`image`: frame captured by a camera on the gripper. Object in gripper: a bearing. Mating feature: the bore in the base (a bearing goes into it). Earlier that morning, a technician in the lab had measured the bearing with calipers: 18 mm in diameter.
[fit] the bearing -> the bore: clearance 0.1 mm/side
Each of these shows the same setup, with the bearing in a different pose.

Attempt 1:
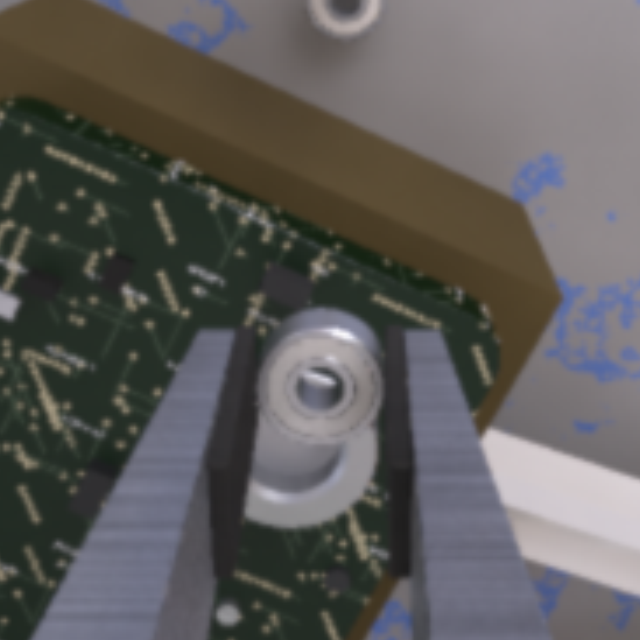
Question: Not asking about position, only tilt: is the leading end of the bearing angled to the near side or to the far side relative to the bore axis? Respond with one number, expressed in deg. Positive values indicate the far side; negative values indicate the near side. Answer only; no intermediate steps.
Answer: 0

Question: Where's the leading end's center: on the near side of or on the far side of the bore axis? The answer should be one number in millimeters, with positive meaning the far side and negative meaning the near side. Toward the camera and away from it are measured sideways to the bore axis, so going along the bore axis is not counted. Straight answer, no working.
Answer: -30.8

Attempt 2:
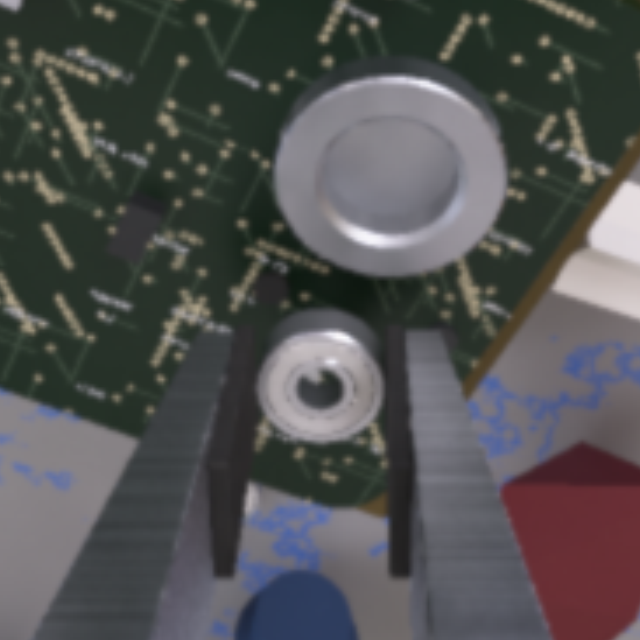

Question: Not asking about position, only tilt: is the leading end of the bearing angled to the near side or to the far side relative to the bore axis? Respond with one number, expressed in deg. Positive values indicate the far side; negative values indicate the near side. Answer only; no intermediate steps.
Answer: 7

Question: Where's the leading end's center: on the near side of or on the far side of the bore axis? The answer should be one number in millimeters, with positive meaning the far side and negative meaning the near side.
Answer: 30.2

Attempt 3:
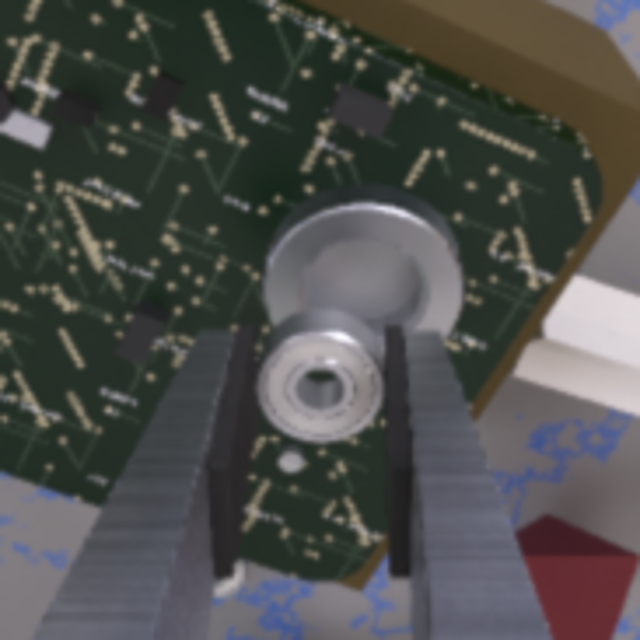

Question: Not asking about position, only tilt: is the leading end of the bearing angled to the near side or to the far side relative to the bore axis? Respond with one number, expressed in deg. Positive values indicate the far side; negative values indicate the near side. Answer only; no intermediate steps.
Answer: 3

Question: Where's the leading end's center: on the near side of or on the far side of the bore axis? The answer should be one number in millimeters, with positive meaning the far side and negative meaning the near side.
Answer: 3.9

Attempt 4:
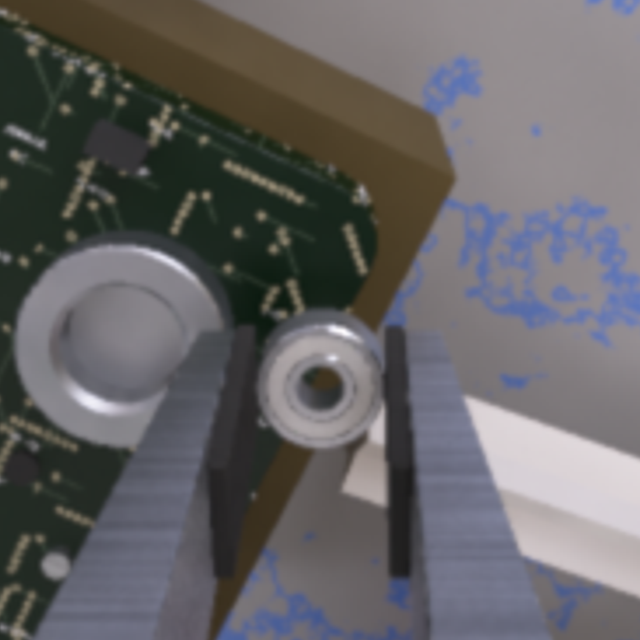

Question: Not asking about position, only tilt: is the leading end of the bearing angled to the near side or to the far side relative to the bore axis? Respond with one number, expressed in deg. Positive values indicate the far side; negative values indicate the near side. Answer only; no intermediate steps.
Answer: 0

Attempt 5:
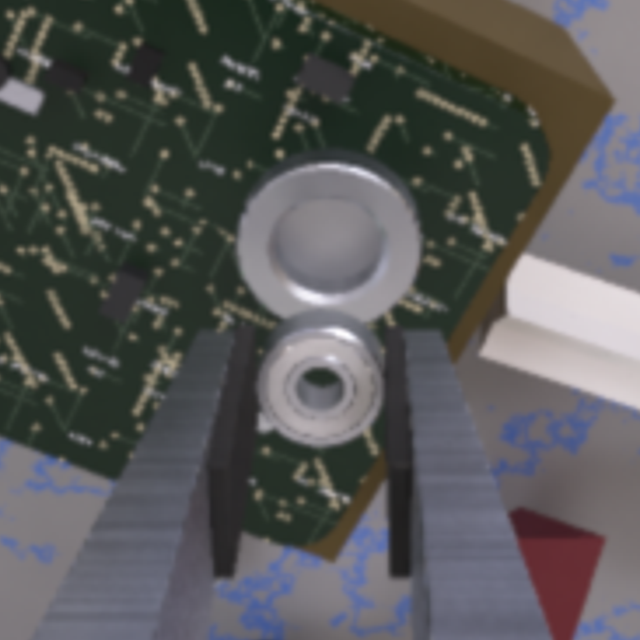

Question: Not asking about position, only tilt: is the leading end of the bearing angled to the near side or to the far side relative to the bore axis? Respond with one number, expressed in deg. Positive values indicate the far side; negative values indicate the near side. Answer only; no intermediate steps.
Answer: 6

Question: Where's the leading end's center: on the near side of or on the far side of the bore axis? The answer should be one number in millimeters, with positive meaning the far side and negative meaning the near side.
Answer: 5.1
